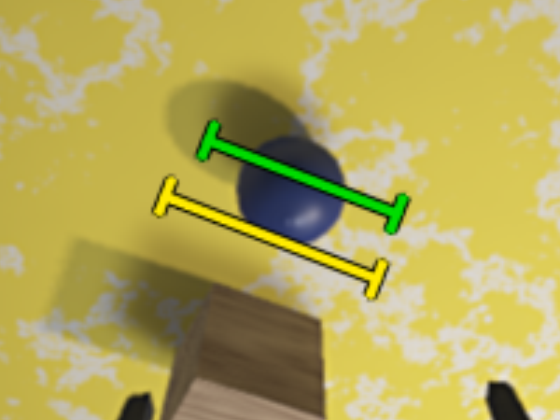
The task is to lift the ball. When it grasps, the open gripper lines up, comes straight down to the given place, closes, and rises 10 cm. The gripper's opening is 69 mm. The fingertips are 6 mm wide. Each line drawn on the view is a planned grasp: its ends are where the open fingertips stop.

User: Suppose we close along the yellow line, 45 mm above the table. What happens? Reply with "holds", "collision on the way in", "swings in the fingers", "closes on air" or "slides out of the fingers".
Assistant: closes on air
